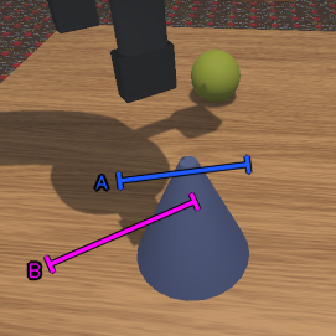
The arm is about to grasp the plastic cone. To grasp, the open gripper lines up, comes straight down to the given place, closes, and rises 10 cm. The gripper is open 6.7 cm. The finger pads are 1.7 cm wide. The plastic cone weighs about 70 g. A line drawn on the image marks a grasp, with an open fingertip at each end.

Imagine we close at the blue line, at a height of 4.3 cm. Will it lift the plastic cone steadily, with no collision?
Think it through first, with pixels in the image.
Open fingertips: (119, 180) and (247, 164)
Way in: clear.
The fingers overlap it by 0.8 cm from their tips.
They meet a corner or a slope.
That's too steep for friction to hold.
Answer: No.
